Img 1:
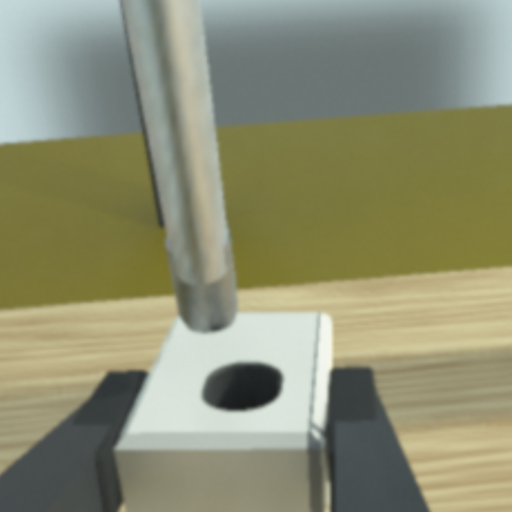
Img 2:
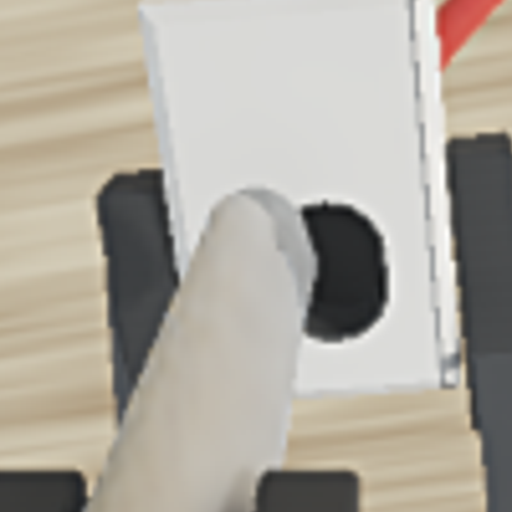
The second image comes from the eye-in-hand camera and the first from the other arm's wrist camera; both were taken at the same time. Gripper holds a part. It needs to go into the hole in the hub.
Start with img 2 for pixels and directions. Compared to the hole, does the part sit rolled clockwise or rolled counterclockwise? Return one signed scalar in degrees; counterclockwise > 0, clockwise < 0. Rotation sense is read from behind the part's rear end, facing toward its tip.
10
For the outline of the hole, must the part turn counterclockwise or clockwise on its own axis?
clockwise
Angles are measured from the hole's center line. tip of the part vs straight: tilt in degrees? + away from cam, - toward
-4°
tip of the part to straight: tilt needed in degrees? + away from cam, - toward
+4°
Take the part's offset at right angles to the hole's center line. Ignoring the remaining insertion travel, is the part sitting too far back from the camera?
No.
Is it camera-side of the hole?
Yes.
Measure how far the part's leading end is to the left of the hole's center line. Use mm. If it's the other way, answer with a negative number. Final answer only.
6
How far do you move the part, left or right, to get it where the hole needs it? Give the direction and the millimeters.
6 mm right
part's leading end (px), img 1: (210, 317)
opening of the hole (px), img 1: (243, 385)
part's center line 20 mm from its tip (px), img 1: (185, 156)
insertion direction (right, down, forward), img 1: [0.02, 0.86, 0.50]
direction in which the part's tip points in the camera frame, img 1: [0.05, 0.83, 0.55]
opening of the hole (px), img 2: (330, 273)
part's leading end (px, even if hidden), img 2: (265, 239)
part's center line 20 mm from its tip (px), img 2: (236, 348)
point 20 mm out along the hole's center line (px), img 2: (318, 366)
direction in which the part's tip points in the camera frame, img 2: [0.03, -0.51, 0.86]
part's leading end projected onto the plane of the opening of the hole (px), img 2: (272, 213)
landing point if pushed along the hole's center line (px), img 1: (215, 364)
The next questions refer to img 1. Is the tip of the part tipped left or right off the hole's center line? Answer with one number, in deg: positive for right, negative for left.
2
